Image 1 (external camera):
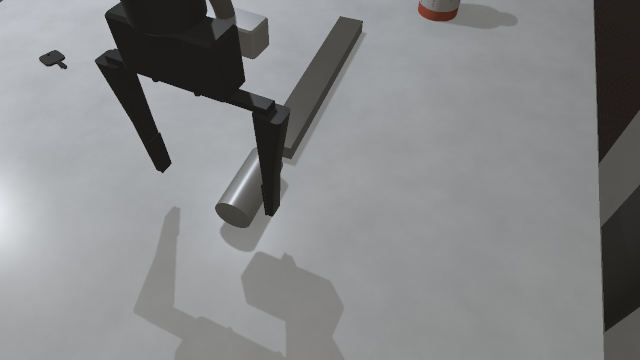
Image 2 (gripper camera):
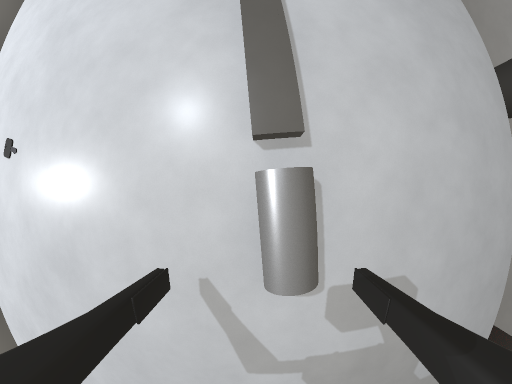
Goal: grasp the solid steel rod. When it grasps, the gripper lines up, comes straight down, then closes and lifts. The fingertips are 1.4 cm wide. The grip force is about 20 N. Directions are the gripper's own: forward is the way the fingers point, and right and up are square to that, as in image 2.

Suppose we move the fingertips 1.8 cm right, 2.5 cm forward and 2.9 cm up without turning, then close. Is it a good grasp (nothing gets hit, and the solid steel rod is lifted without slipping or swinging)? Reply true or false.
true

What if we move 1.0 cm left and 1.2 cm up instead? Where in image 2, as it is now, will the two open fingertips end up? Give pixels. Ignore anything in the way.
[151, 257] and [338, 260]

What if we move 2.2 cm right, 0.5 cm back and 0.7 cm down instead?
[203, 296] and [386, 287]

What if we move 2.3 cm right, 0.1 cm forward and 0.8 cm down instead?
[208, 293] and [383, 285]
